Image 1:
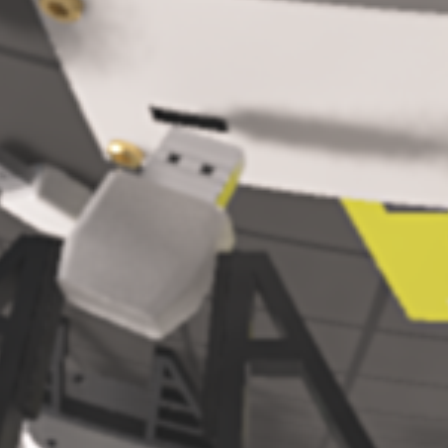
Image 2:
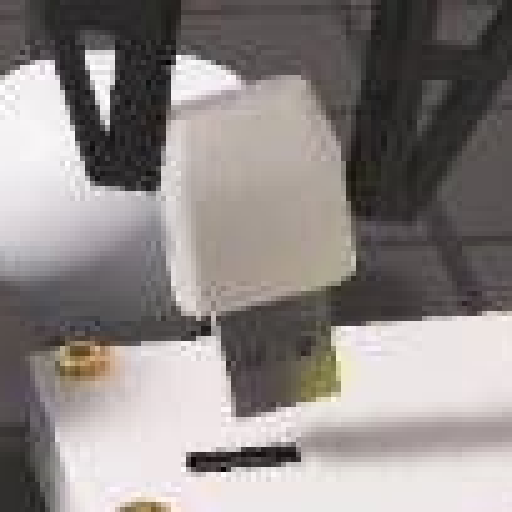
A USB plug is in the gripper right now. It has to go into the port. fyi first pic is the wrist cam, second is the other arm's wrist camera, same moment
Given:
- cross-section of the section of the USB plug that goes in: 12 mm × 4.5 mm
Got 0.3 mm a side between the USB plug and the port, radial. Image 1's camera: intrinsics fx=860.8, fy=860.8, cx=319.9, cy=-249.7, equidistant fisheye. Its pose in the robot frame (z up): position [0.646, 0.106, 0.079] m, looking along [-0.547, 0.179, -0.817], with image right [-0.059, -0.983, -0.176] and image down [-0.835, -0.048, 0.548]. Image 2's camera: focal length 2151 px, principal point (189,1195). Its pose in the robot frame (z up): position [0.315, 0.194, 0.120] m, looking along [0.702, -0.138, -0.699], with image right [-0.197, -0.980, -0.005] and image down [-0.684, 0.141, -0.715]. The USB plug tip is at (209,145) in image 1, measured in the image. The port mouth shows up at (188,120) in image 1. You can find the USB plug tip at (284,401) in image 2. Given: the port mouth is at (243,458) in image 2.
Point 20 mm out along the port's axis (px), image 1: (151,232)
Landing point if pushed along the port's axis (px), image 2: (283,445)
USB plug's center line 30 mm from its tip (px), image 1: (110,306)
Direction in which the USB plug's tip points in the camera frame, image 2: [0.19, 0.76, 0.62]
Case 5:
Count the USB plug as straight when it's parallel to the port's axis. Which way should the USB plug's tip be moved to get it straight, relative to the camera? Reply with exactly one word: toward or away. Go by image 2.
away
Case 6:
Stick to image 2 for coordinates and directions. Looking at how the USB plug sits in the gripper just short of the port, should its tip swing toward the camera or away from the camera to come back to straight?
Its tip should swing 5° away from the camera.
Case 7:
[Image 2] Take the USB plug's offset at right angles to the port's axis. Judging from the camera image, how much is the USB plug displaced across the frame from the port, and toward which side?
4.4 mm toward the right
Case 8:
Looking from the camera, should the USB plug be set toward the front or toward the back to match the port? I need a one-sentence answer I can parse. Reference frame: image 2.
It should be set toward the front.
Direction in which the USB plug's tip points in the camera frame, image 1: [0.34, -0.42, 0.84]
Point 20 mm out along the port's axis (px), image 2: (245,271)
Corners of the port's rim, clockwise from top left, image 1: (146,104), (225,117), (230,134), (153,122)
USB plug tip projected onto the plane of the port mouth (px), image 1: (217,117)
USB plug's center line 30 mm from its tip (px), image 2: (234,102)
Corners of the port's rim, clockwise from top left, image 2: (181,453), (294,443), (304,463), (190,474)
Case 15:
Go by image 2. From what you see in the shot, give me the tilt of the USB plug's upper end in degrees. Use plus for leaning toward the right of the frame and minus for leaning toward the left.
-11°
